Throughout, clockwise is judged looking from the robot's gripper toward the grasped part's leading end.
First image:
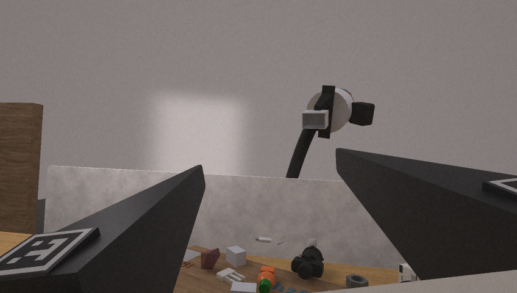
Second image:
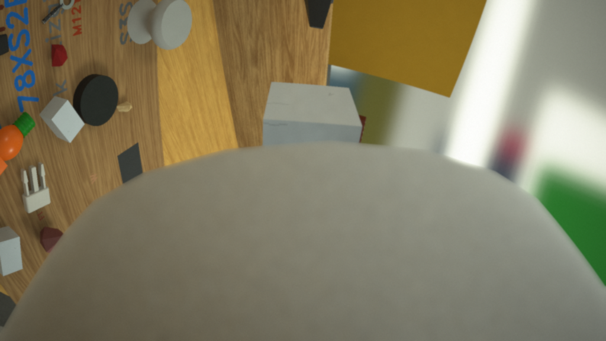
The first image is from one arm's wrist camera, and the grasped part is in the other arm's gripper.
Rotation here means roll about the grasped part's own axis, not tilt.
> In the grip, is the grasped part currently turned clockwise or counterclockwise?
Clockwise
